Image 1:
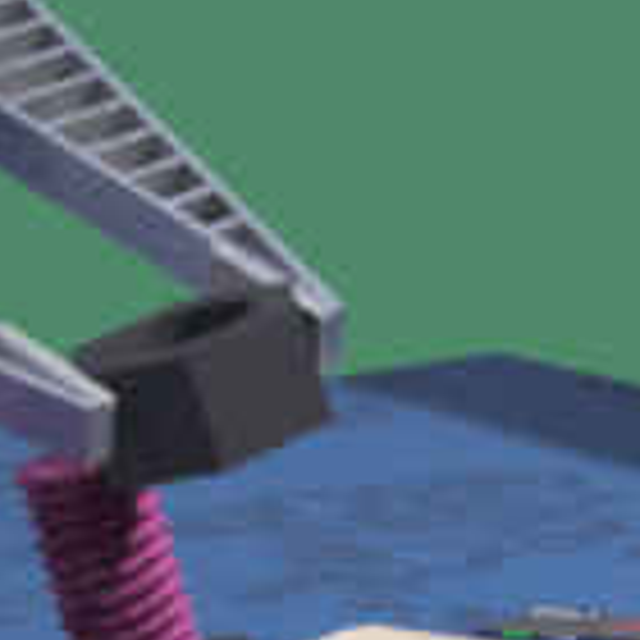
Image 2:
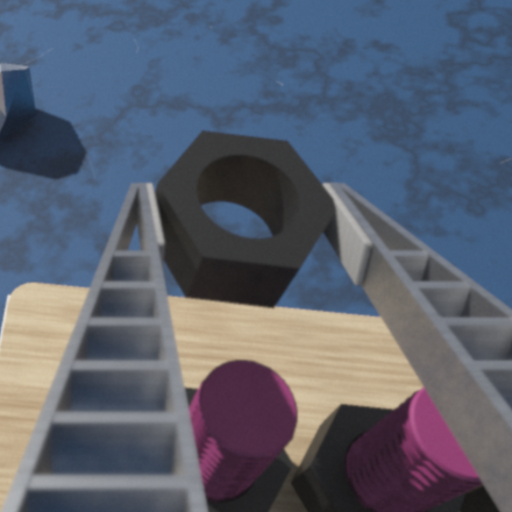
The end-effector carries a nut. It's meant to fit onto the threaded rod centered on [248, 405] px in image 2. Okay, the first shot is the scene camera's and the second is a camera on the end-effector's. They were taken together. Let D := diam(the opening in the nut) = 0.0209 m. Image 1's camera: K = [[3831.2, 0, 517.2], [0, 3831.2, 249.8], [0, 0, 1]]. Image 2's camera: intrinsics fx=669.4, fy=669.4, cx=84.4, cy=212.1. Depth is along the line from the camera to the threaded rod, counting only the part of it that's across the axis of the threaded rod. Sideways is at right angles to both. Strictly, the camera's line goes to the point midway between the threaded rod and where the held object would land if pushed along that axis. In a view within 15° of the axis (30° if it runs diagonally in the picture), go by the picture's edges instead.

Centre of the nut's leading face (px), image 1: [220, 441]
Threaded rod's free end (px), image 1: [77, 453]
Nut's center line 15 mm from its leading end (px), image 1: [187, 341]
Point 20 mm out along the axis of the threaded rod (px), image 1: [38, 324]
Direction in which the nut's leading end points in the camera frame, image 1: [0.29, 0.93, 0.21]
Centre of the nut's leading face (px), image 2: [227, 239]
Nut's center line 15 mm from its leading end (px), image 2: [245, 200]
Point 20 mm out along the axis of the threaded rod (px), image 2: [275, 365]
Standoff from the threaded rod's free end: 2 mm
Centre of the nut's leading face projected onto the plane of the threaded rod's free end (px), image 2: [225, 244]
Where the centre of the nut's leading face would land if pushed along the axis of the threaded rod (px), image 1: [224, 455]

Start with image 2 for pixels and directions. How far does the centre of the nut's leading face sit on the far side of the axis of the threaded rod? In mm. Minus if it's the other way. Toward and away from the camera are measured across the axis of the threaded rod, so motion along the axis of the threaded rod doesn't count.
32

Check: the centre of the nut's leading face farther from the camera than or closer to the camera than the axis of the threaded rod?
Farther

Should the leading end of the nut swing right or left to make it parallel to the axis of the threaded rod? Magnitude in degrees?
Right, 2.1°

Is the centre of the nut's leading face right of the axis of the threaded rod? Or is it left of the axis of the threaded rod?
Left

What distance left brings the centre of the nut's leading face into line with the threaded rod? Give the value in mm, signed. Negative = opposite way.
-18

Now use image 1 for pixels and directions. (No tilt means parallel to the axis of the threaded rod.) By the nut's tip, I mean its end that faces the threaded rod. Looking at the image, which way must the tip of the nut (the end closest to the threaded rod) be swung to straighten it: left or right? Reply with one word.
left

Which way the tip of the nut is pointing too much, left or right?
It points too much to the right.

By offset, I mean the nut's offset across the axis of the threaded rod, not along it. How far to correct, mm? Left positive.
20 mm
